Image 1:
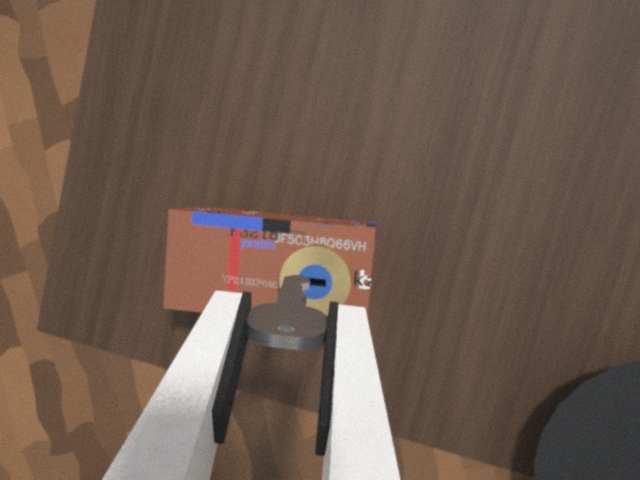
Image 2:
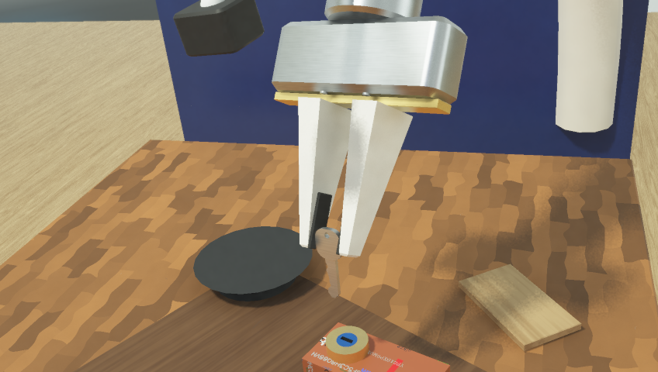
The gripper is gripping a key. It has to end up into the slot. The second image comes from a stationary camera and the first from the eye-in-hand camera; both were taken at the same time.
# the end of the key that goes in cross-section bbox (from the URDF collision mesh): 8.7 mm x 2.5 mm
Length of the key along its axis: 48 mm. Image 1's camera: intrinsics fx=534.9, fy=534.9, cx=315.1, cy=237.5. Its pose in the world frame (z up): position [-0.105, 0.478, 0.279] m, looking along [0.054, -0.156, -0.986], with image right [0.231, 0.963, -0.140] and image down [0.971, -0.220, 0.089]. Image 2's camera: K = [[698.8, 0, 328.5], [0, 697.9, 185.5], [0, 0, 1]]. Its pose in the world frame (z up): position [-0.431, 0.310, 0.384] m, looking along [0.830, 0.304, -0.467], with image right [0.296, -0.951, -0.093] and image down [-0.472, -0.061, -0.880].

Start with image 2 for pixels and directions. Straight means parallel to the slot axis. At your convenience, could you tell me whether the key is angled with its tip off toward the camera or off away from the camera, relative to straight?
Toward
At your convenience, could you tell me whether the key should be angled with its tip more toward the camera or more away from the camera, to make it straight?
Away
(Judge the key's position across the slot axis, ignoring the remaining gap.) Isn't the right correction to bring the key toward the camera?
No
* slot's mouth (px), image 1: (314, 282)
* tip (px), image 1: (297, 278)
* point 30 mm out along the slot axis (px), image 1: (302, 296)
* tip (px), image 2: (334, 296)
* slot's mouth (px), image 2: (346, 339)
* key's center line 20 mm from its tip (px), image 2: (332, 269)
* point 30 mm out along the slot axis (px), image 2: (343, 305)
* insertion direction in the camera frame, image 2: [0.09, 0.88, 0.47]
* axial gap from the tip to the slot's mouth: 42.7 mm
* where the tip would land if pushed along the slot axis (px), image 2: (340, 347)
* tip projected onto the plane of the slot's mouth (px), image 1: (315, 261)
